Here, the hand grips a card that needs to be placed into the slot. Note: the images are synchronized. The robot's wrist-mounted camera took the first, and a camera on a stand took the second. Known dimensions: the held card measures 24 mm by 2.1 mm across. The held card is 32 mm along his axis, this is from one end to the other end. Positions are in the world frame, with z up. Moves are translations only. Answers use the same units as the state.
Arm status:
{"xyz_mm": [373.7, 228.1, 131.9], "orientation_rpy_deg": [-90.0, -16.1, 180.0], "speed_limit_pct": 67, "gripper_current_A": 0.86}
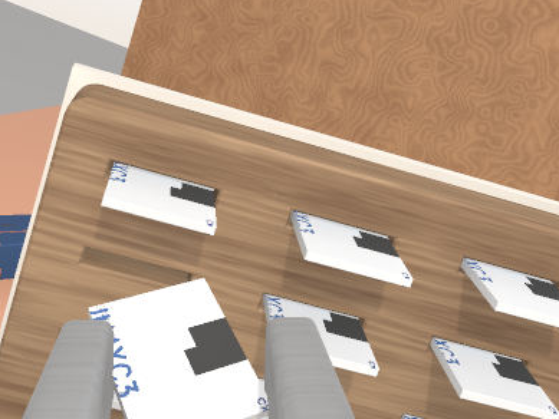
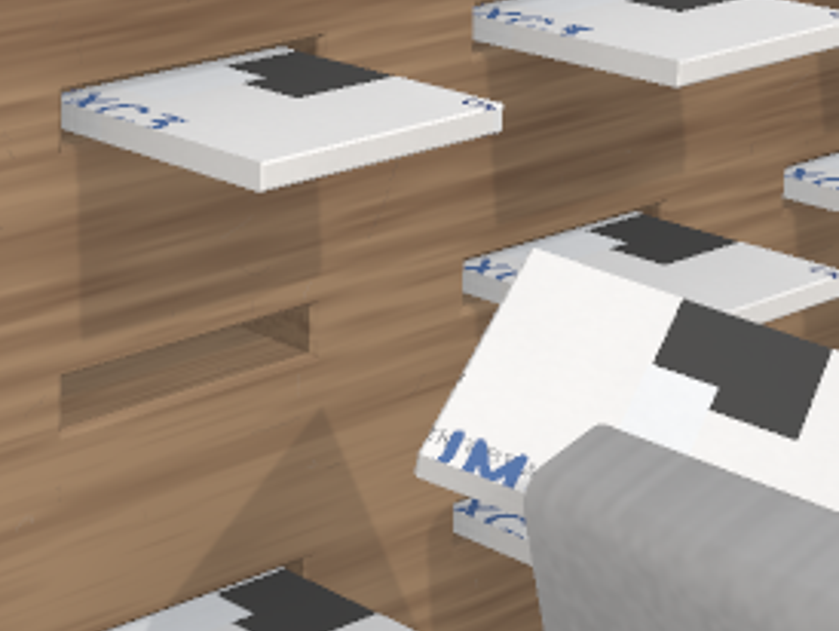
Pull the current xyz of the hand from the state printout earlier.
[373.7, 228.1, 131.9]
